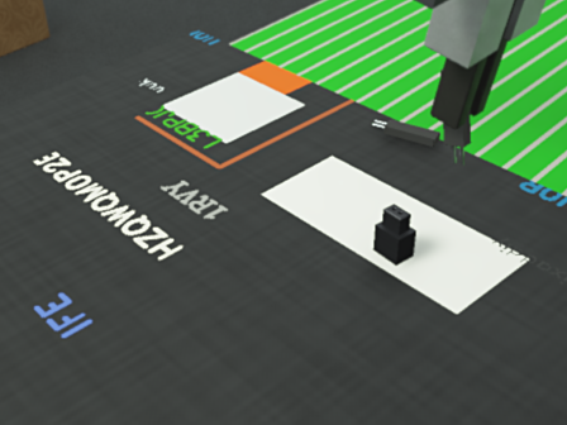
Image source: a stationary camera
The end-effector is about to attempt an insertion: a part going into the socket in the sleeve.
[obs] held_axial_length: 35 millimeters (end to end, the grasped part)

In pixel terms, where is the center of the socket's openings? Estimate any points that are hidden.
(397, 210)

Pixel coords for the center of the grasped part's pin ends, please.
(458, 163)

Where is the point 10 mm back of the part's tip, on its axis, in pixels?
(457, 137)

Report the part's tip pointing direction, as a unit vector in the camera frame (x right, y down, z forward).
[0.18, 0.87, 0.46]

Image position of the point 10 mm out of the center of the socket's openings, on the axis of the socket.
(399, 190)

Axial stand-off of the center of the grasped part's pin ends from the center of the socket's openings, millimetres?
37.3 mm

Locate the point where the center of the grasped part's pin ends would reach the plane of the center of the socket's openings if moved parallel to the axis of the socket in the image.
(446, 245)

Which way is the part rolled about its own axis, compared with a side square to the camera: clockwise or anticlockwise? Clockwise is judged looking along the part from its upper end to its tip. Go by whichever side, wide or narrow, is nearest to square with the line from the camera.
clockwise

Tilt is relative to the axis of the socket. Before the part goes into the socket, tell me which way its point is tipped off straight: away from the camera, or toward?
Toward

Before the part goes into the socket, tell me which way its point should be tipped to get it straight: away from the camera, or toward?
Away

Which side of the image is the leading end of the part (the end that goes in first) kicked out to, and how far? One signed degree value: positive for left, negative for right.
-9°

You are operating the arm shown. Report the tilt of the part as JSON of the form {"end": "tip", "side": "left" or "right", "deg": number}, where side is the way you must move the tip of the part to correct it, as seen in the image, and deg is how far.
{"end": "tip", "side": "left", "deg": 9}

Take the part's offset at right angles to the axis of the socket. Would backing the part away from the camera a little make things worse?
No

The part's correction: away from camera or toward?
Away from the camera.

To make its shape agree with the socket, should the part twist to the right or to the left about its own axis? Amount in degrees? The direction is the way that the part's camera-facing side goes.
Unclear from this view: somewhere between 33° left and 9° right. I'd look again from closer, or from another side.

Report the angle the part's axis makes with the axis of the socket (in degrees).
12°
